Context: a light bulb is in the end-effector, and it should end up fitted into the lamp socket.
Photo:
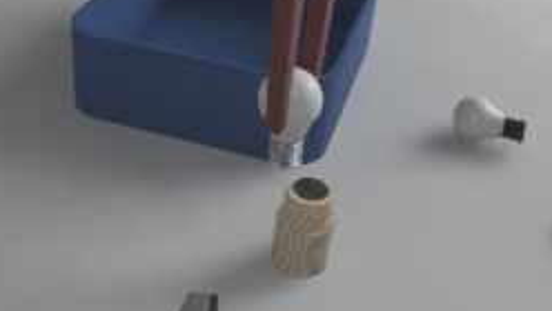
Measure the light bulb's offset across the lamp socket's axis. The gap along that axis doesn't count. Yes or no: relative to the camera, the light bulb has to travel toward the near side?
Yes

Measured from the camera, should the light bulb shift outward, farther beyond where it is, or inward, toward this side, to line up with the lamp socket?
Inward

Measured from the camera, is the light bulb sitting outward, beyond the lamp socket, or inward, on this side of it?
Outward

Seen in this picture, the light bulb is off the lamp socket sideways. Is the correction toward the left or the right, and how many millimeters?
Toward the right, 10.6 mm
